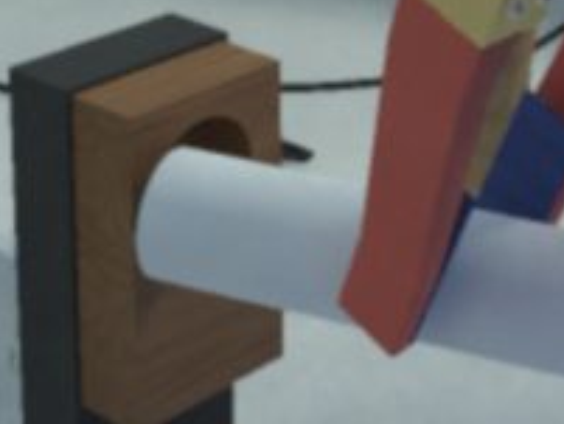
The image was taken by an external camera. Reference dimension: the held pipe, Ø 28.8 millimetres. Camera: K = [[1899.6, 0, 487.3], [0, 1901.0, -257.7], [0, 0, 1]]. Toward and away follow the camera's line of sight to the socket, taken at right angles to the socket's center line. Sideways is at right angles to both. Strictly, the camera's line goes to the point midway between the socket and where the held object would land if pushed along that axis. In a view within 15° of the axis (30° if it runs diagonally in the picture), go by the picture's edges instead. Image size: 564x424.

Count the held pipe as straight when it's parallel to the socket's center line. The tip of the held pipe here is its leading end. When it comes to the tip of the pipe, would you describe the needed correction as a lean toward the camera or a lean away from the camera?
Away
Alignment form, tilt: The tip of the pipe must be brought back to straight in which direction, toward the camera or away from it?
The tip must be brought back 17° away from the camera.
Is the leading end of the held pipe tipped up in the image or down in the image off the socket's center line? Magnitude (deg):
down, 9 deg
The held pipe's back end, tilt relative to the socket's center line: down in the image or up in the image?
up
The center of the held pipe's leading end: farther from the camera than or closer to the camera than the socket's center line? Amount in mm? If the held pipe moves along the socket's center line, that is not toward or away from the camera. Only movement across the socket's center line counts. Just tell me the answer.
closer, 11.6 mm
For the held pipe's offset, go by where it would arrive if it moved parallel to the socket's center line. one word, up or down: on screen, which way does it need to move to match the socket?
up
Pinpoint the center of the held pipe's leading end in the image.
x=170, y=212
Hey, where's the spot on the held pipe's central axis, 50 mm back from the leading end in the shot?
x=376, y=259
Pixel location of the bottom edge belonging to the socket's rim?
x=177, y=240
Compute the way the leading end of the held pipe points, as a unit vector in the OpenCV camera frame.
[-0.94, -0.12, 0.33]
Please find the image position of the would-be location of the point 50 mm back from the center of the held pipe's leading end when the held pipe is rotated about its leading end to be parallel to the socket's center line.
x=332, y=284
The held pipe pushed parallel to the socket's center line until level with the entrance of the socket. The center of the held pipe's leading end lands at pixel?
x=155, y=205
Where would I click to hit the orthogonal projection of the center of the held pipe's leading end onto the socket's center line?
x=220, y=185
